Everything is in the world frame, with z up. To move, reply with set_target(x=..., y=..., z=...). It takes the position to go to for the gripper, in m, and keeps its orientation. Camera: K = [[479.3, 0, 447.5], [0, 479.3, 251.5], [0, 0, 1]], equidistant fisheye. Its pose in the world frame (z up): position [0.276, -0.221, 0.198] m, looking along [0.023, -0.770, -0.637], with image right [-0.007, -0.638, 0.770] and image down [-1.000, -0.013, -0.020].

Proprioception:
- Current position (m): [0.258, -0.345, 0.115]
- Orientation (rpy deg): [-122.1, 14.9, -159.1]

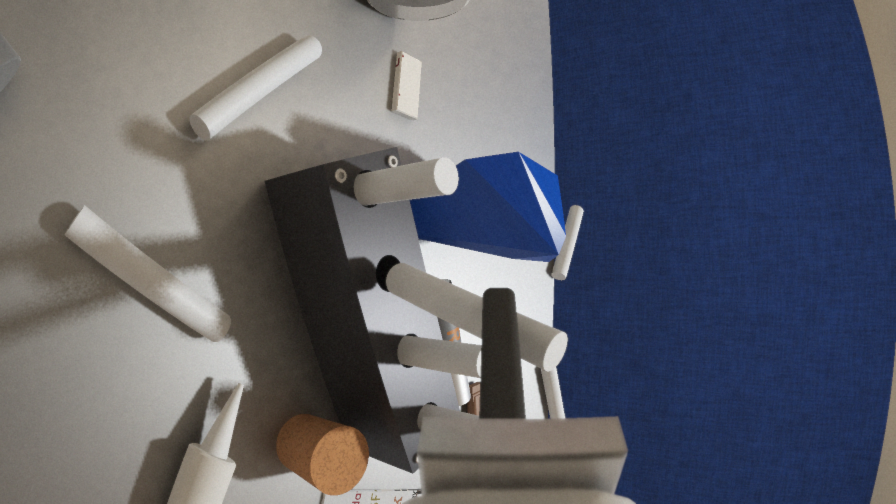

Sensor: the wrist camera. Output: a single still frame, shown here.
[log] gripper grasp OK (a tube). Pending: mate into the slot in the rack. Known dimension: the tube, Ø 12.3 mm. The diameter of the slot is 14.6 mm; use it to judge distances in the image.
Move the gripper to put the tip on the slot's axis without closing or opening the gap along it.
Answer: set_target(x=0.260, y=-0.349, z=0.115)

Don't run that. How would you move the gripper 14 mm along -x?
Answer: set_target(x=0.244, y=-0.345, z=0.115)
